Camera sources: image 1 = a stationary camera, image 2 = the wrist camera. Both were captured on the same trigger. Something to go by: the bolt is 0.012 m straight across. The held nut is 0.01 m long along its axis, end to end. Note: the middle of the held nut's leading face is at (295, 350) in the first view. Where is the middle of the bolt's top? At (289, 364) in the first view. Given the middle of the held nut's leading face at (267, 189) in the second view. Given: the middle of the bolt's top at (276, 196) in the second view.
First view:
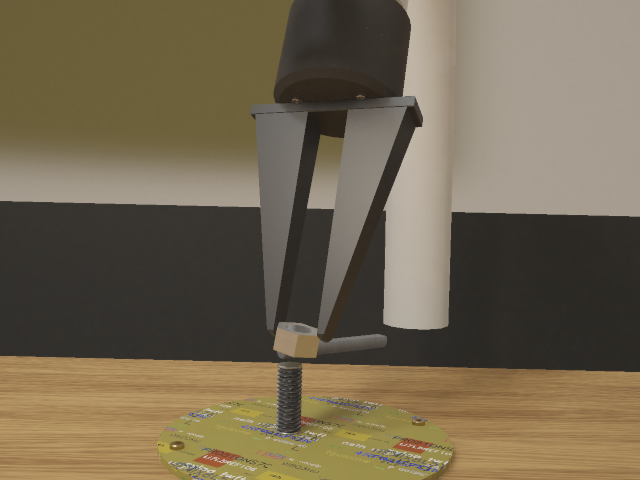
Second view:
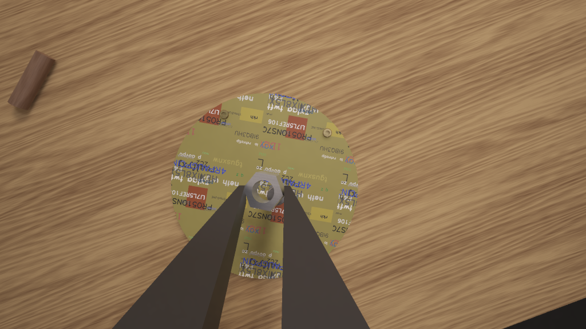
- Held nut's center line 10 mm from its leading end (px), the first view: (299, 329)
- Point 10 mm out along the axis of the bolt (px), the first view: (290, 342)
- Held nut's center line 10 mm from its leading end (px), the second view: (263, 191)
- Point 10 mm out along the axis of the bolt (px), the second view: (275, 198)
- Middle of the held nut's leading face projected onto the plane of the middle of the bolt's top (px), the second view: (268, 187)
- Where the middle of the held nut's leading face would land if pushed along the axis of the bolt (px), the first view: (294, 367)
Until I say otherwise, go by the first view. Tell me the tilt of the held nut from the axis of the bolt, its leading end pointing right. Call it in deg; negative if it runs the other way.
-9.2
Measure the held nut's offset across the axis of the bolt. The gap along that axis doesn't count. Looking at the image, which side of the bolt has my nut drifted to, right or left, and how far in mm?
Right, 2.3 mm
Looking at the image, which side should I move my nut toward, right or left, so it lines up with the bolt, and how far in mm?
Left, 2.3 mm
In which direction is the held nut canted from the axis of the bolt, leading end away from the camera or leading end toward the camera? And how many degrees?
Away, 4.7°
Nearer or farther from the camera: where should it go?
farther
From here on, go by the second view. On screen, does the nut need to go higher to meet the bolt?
No
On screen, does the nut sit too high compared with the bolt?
Yes
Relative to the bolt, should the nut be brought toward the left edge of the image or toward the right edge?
It should be brought toward the right edge.
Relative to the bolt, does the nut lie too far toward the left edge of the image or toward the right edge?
It lies too far toward the left edge.
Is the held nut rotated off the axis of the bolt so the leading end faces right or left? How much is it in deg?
Right, 10.3°
